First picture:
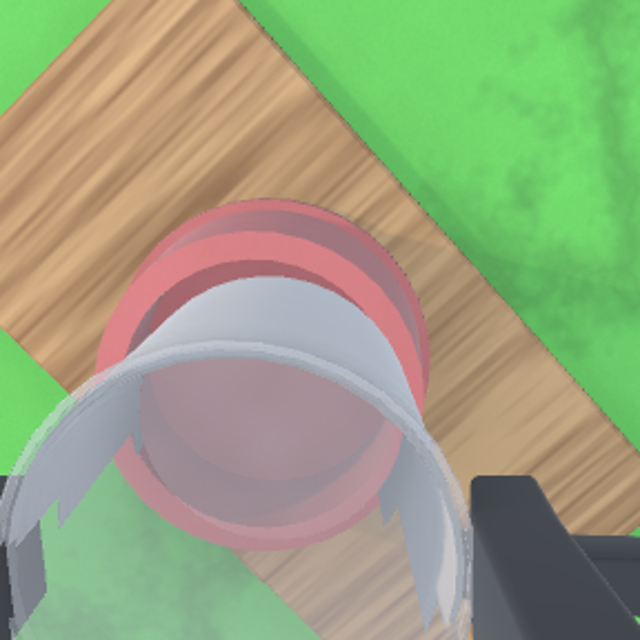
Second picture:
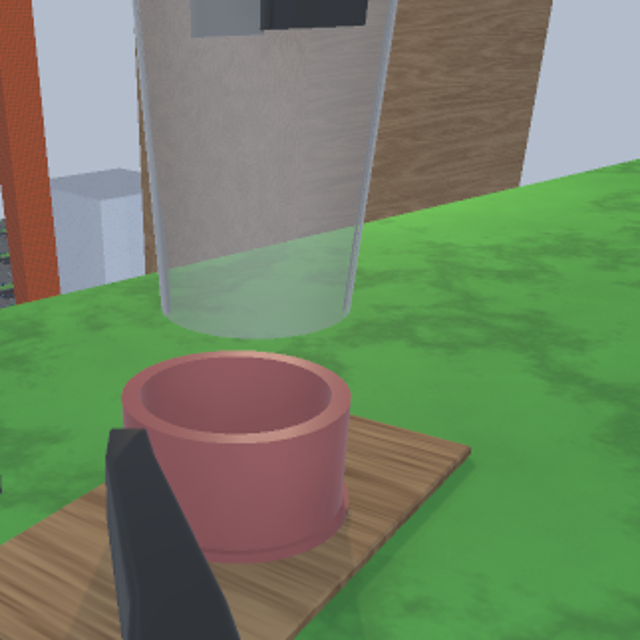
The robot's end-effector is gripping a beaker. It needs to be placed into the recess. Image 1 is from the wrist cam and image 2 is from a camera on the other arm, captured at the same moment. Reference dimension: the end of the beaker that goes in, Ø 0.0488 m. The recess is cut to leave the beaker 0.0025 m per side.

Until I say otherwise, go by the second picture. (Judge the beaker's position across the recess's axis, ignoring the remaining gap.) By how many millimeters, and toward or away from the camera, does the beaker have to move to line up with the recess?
4 mm away from the camera.
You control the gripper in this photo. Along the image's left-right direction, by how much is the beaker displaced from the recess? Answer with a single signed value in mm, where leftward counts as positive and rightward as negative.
-5 mm
